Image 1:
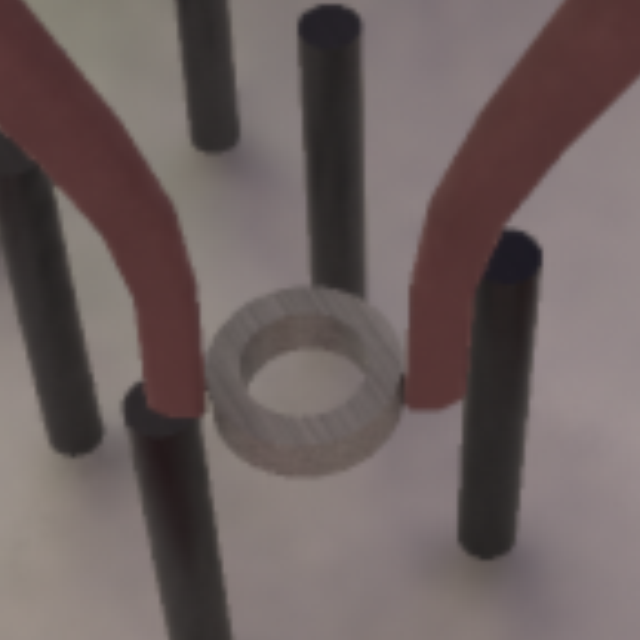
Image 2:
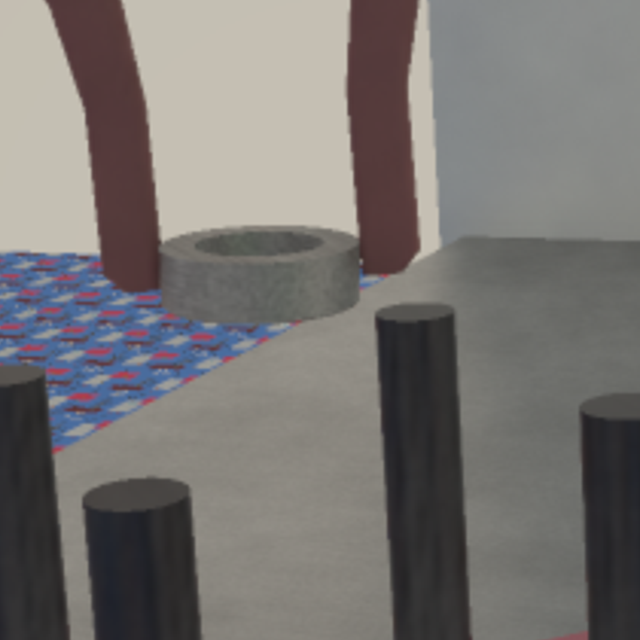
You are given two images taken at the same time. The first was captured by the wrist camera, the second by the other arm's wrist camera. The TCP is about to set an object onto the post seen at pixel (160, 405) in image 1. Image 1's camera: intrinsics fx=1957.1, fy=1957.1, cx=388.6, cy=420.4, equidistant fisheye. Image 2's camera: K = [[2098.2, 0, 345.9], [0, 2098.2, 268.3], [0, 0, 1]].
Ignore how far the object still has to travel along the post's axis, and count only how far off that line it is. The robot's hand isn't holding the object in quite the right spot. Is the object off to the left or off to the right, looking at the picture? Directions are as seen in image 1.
It's off to the right.

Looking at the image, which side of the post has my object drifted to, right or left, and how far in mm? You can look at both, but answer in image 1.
Right, 14.7 mm

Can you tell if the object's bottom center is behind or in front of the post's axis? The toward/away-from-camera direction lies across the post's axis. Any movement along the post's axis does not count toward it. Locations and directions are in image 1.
in front
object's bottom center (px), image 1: (307, 398)
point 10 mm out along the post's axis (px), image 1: (150, 345)
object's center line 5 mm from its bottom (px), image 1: (304, 369)
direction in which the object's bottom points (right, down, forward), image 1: [0.04, 0.57, 0.82]
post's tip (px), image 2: (414, 311)
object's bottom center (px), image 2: (261, 302)
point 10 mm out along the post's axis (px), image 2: (409, 209)
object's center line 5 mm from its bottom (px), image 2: (259, 252)
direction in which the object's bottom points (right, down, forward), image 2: [0.02, 0.98, 0.20]
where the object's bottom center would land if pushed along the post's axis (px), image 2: (262, 316)
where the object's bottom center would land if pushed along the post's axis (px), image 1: (308, 406)

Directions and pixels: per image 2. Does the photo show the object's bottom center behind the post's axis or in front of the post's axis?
behind
